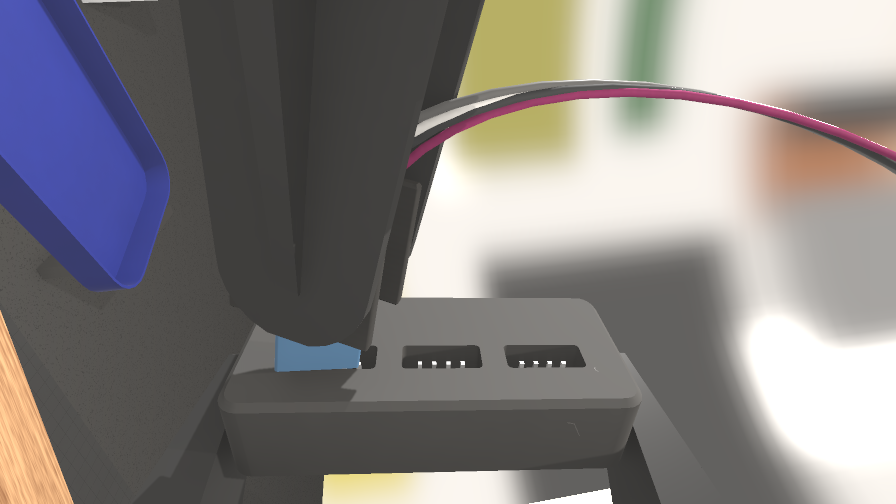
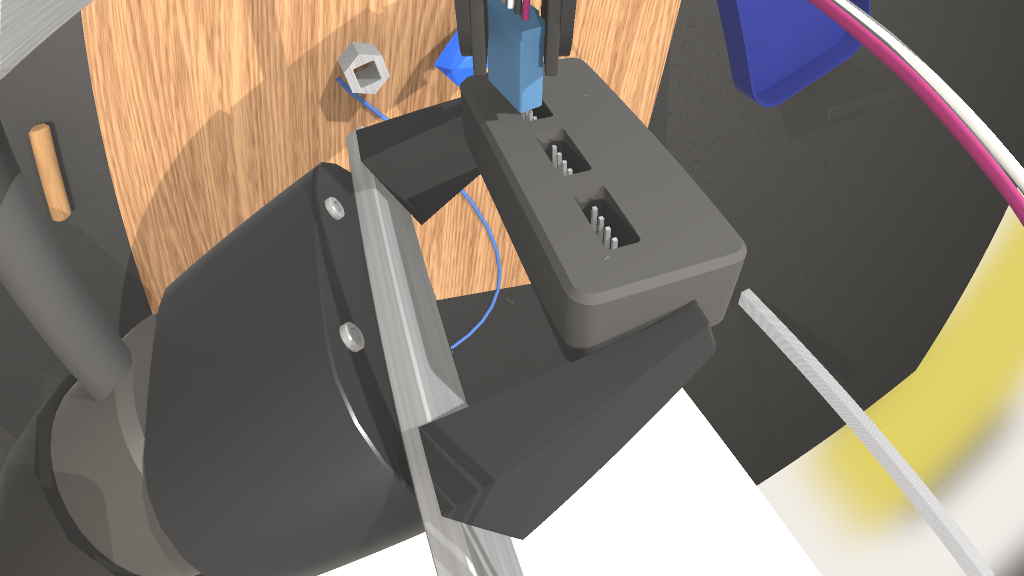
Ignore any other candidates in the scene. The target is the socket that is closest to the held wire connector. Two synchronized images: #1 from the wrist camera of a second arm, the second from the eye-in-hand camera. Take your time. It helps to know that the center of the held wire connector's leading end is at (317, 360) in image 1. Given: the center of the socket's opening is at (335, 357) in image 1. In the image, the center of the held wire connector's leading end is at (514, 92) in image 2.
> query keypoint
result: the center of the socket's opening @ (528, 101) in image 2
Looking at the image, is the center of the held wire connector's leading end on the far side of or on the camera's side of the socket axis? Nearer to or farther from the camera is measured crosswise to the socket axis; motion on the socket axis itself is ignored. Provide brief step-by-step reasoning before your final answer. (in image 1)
Image 1: leading end at (317, 360), socket at (335, 357)
Image 2: leading end at (514, 92), socket at (528, 101)
Let g be the gap along the axis, d the offset away from image 1's camera, and s the offset to the right in image 1
s ≈ -3.0 mm
In image 1 it looks 0.0 mm out along the axis: 0.74 g + 0.67 d + 0.02 s = 0.0
In image 2 it looks -2.7 mm across the axis (right is positive): 0.85 d + 0.52 s = -2.7
Solving: g = 1.3 mm, d = -1.3 mm
Answer: camera's side
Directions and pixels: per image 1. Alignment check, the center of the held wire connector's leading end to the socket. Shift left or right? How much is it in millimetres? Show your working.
Leading end at (317, 360), socket at (335, 357)
Gap along the axis ≈ 1.1 mm
Pushed straight in, it lands at (317, 365)
Its miss has a component of 18.8 px left
Scale that way ≈ 6.22 px/mm
Offset = 18.8 / 6.22 = 3.0 mm
Answer: 3.0 mm right
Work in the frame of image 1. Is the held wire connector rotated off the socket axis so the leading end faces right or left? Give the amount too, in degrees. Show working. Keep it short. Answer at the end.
Leading end at (317, 360)
10 mm back along its center line: (321, 311)
If it were straight, that would be at (311, 311)
The difference has a component of 10.1 px right
At about 6.8 px/mm, that's 10.1 / 6.8 = 1.5 mm
Its back end leans asin(1.5 / 10) = 9° that way, so its leading end points left
Answer: 9 degrees left
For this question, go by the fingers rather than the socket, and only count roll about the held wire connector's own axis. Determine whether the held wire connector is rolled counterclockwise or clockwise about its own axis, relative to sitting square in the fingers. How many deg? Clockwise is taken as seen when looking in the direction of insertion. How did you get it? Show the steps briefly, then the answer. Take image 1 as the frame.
Across its leading end, its midline runs from (275, 361) to (357, 358)
Square in the fingers, that would run from (281, 347) to (353, 373)
So it's rolled about 30° counterclockwise
Answer: 30 degrees counterclockwise
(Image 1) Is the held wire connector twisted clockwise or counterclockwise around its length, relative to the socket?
counterclockwise
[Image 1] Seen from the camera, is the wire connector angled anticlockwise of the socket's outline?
Yes
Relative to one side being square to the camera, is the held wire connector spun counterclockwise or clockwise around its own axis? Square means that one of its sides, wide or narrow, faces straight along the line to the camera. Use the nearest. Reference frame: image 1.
counterclockwise
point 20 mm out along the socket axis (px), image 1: (325, 255)
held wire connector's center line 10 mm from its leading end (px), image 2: (514, 51)
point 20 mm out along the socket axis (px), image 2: (523, 7)
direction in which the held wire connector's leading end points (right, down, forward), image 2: [0.00, 0.54, 0.84]
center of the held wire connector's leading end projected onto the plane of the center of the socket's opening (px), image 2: (514, 97)
